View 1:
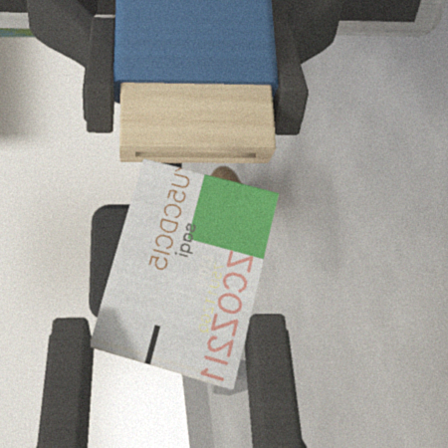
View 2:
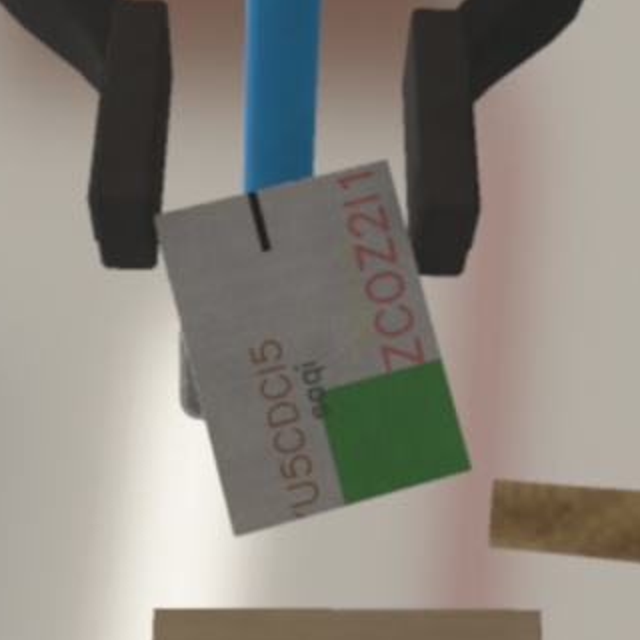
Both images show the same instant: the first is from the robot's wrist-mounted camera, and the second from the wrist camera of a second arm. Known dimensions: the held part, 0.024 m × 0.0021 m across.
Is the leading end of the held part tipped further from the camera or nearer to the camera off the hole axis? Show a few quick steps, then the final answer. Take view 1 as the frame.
If it were straight, the held part would be seen about 71° from end-on
It's seen about 81° from end-on
Its back end leans 81 - 71 = 10° further from the camera, so its leading end points nearer to the camera
Final answer: nearer
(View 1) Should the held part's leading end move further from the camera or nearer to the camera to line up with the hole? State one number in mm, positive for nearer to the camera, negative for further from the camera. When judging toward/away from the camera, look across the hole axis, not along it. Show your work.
View 1: leading end at (210, 176), hole at (196, 155)
View 2: leading end at (354, 503), hole at (347, 610)
Let g be the gap along the axis, d the offset away from view 1's camera, and s the offset to the right in view 1
s ≈ 2.5 mm
In view 1 it looks 3.8 mm out along the axis: 0.94 g + 0.35 d = 3.8
In view 2 it looks 10.1 mm out along the axis: 1.0 g + 0.04 d = 10.1
Solving: g = 10.8 mm, d = -18.2 mm
Final answer: -18.2
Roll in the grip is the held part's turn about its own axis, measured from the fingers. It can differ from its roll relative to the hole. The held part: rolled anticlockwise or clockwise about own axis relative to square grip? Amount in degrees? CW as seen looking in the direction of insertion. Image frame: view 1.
anticlockwise, 5 degrees
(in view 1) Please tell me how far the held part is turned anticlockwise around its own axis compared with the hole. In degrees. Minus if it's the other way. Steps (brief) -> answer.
Across its leading end, its midline runs from (144, 159) to (278, 193)
Matched to the hole, that would run from (143, 158) to (277, 195)
So it's rolled about 7° anticlockwise
Final answer: 7
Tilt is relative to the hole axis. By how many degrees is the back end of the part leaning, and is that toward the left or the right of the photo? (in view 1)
16°, toward the left.
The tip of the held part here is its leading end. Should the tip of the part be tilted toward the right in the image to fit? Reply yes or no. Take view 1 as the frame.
no
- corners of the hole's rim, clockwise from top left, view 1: (135, 151), (258, 153), (256, 158), (135, 156)
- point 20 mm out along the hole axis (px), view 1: (199, 253)
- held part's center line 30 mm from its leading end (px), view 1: (163, 355)
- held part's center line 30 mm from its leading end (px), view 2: (276, 207)
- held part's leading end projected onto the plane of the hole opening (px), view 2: (353, 617)
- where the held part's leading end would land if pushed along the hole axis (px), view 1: (208, 119)
